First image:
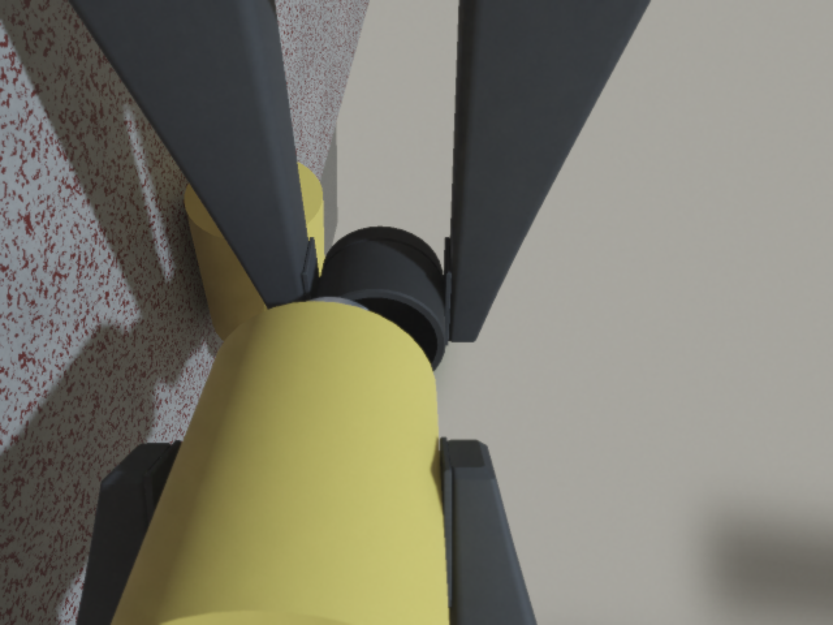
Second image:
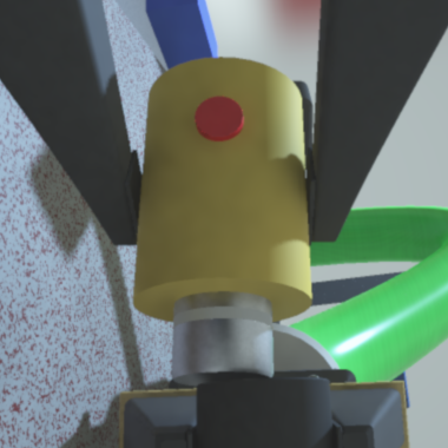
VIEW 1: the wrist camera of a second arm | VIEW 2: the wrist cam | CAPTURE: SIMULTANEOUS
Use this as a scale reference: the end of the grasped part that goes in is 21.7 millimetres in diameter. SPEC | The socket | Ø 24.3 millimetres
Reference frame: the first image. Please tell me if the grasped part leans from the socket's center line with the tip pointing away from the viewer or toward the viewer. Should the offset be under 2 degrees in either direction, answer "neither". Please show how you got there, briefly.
Tip at [333, 340]
50 mm back along its center line: [298, 561]
If it were straight, that would be at [296, 578]
The difference has a component of 16.2 px toward the viewer
At about 3.88 px/mm, that's 16.2 / 3.88 = 4.2 mm
Its back end leans asin(4.2 / 50) = 5° that way, so its tip points away from the viewer
Answer: away
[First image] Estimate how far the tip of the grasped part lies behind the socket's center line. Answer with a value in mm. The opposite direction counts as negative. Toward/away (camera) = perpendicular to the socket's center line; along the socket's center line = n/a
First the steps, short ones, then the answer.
The first image: tip at [333, 340], socket at [377, 345]
The second image: tip at [222, 379], socket at [263, 382]
Let g be the gap along the axis, d the offset away from the first image's camera, and s the offset to the right in the first image
s ≈ -8.8 mm
In the first image it looks -0.3 mm out along the axis: 0.67 g + 0.74 d + 0.04 s = -0.3
In the second image it looks 0.9 mm out along the axis: 1.0 g + 0.06 d + 0.01 s = 0.9
Solving: g = 1.0 mm, d = -0.9 mm
Answer: -0.9
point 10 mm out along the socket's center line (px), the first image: [374, 380]
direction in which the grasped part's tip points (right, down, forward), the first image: [-0.02, -0.56, 0.83]
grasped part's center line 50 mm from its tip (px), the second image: [224, 171]
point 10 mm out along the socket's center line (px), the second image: [261, 334]
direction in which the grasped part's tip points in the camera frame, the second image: [0.02, 0.91, -0.41]
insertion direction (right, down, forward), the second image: [0.04, 0.94, -0.34]
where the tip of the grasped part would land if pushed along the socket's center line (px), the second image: [222, 384]
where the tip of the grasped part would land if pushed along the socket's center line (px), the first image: [333, 337]
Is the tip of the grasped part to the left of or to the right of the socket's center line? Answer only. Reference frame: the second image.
left
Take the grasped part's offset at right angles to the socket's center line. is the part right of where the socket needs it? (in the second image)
no
